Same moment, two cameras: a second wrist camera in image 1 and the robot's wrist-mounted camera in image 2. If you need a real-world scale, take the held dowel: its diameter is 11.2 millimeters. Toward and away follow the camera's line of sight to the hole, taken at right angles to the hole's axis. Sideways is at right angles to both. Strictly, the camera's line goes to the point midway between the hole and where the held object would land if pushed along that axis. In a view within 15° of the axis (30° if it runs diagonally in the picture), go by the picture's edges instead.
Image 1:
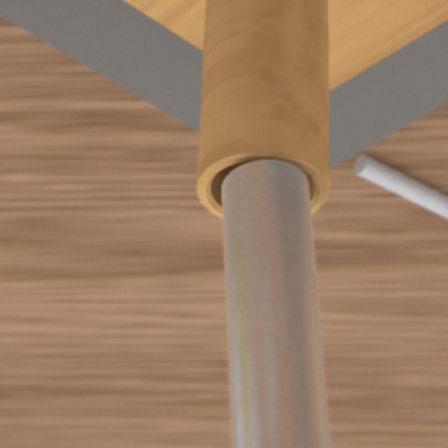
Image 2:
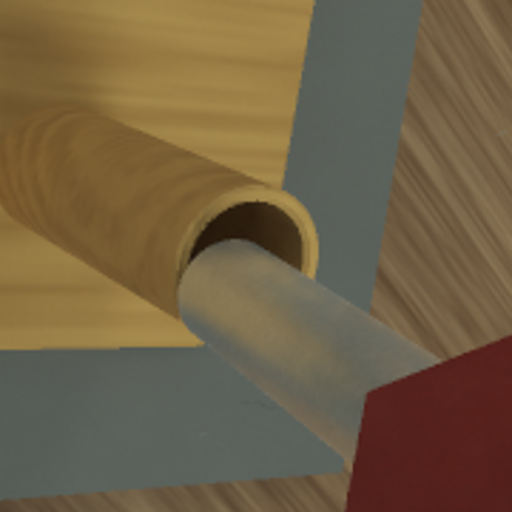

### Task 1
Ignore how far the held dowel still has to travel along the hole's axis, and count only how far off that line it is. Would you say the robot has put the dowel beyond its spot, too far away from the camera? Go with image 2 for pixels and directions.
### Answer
No
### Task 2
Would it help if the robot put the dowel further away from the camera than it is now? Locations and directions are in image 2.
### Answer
Yes
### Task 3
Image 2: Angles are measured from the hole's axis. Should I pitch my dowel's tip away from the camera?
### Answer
No.
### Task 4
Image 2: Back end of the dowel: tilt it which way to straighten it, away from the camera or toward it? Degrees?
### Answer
Away from the camera, 5.3°
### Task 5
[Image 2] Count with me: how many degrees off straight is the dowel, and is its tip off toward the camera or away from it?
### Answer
5.3 degrees, away from the camera.
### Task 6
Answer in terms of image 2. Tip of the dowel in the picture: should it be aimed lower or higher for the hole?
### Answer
lower
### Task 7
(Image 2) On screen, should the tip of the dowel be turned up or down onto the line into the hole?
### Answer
down
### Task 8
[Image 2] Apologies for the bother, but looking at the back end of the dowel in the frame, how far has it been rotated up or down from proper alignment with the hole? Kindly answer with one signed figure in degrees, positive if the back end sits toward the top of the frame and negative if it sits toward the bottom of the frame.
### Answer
-2.9°
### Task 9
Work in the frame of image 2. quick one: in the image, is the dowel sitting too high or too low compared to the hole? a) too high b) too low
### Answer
b
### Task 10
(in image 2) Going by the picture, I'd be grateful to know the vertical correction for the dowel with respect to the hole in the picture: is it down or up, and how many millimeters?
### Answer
Up, 3.4 mm
